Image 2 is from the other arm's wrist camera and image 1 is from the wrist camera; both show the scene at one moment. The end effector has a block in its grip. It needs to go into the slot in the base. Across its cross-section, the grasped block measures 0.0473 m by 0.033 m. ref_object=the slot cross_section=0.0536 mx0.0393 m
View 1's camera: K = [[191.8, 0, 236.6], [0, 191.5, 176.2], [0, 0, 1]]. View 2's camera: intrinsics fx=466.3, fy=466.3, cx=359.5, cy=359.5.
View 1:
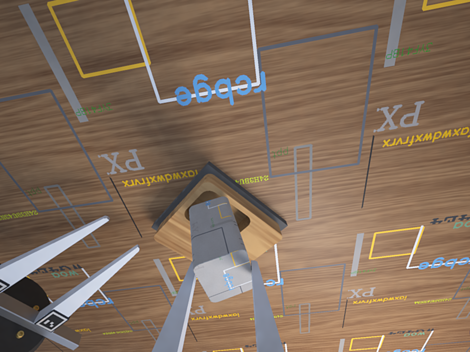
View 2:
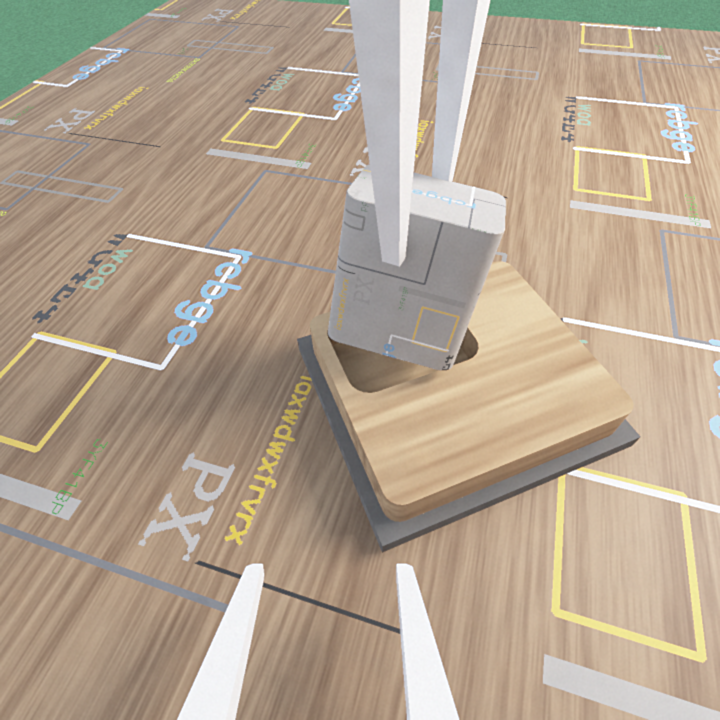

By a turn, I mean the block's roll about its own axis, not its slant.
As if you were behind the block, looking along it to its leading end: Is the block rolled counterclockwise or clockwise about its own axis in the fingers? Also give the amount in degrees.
11 degrees counterclockwise
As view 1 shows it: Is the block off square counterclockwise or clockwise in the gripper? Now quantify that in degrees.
11 degrees counterclockwise
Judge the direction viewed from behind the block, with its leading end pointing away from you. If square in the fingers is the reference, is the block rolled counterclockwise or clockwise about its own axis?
Counterclockwise
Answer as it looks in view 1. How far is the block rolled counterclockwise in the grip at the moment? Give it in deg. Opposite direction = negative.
11
